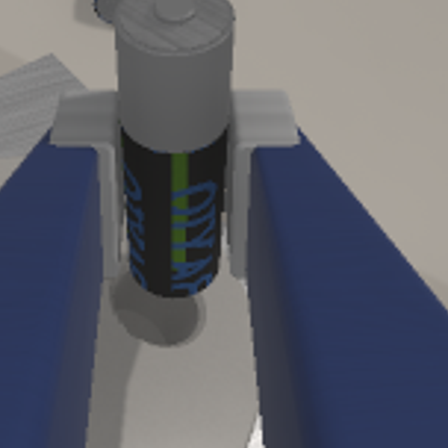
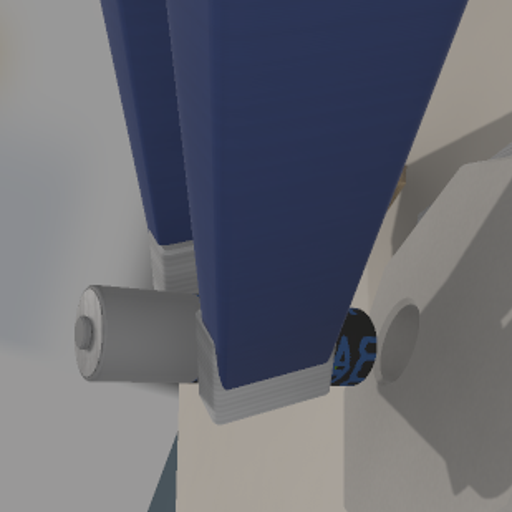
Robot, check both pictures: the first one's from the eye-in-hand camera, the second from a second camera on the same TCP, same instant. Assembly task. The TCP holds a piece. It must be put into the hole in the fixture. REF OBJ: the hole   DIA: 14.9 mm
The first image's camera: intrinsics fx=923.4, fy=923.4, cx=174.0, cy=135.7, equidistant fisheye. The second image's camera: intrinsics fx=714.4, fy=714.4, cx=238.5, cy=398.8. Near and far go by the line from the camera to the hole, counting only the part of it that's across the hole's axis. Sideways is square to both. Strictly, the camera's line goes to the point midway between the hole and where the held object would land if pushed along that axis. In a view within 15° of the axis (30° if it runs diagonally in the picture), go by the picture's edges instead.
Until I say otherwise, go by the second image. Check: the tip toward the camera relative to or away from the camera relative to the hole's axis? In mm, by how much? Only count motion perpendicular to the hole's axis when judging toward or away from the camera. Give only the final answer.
Away, 1.7 mm
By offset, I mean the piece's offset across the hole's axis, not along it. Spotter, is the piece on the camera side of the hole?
No
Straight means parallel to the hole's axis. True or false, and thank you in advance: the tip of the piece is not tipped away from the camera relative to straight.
False
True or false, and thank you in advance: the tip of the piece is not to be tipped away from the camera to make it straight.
True
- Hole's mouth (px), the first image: [158, 302]
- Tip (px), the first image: [174, 261]
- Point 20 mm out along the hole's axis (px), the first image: [207, 232]
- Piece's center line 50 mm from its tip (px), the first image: [174, 13]
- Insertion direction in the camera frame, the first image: [-0.37, 0.64, 0.68]
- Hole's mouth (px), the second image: [395, 342]
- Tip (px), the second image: [352, 347]
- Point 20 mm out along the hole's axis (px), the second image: [293, 312]
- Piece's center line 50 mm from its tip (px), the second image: [87, 333]
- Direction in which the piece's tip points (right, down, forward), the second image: [0.86, 0.00, 0.50]
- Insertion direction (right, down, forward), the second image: [0.94, 0.25, 0.23]
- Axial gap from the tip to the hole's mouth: 6.9 mm
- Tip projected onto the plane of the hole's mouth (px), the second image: [386, 356]
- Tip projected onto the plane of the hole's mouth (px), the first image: [158, 284]
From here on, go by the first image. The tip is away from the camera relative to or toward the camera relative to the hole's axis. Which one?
Away
